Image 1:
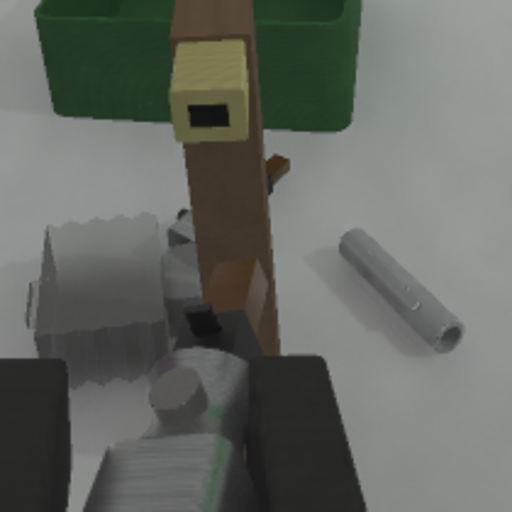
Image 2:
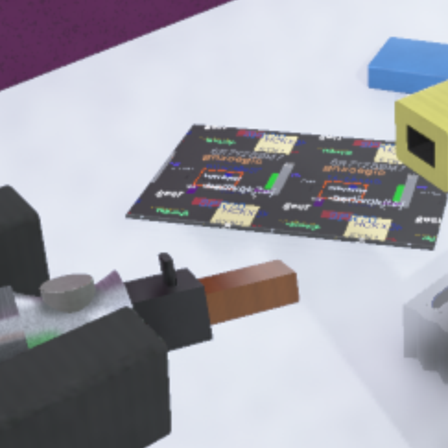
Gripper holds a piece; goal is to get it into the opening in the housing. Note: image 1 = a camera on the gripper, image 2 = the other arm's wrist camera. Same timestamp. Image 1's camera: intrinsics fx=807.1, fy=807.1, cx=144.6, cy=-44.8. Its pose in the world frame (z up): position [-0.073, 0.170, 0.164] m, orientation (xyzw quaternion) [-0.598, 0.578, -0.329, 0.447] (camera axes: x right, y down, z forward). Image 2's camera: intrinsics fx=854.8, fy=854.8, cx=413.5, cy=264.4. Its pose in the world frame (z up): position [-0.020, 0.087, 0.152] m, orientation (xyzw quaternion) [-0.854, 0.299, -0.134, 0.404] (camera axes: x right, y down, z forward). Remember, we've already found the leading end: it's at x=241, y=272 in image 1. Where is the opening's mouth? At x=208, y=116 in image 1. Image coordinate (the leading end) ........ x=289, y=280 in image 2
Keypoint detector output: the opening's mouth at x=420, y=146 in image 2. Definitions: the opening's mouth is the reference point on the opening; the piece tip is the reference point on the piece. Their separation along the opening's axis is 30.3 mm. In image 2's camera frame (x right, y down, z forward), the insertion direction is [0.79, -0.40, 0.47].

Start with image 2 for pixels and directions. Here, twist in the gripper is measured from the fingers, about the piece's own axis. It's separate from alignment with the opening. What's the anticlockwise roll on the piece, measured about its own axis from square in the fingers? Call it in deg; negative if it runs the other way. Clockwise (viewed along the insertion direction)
+23
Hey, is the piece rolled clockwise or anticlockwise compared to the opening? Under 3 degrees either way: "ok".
Anticlockwise
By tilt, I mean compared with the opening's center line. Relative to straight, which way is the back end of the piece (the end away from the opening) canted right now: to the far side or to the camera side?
Far side
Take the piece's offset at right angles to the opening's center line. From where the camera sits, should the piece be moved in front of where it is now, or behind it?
in front
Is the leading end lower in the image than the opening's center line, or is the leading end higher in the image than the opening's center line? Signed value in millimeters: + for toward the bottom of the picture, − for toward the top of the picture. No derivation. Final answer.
+11
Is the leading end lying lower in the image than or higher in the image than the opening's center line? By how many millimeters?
Lower, 11 mm
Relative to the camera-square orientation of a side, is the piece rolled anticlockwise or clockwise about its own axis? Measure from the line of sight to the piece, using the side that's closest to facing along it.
Clockwise
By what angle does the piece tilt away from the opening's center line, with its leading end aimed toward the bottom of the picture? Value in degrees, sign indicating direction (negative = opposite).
+11
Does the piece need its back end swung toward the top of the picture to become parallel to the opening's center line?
No
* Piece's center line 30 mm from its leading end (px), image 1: x=198, y=429
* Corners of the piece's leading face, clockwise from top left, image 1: x=215, y=263, x=257, y=256, x=268, y=282, x=226, y=288
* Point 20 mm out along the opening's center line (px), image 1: x=203, y=184
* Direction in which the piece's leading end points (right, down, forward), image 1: [0.29, -0.30, 0.91]
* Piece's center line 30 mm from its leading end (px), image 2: x=86, y=331
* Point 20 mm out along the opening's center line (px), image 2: x=320, y=189
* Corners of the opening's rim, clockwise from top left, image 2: x=406, y=123, x=435, y=142, x=435, y=169, x=407, y=150
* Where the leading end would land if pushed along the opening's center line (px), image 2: x=442, y=206
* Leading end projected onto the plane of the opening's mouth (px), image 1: x=242, y=154
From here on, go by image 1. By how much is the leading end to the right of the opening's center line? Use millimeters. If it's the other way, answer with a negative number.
+7
